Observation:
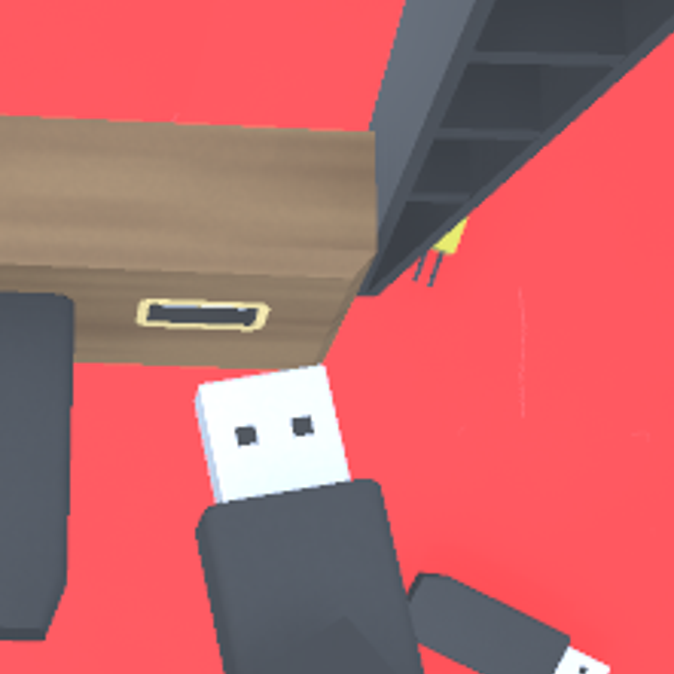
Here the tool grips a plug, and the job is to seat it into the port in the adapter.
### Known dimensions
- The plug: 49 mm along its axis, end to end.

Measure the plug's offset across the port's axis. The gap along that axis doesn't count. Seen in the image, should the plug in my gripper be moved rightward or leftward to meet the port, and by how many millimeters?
Leftward, 5.7 mm
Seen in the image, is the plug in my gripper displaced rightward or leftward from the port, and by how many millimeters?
Rightward, 5.7 mm
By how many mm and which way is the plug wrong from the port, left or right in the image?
5.7 mm right
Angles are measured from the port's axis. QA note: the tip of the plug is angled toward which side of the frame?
Left
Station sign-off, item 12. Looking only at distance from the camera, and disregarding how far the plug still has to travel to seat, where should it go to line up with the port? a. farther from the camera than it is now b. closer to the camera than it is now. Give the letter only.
a
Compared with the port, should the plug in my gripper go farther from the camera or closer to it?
It should go farther from the camera.
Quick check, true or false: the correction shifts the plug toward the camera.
False
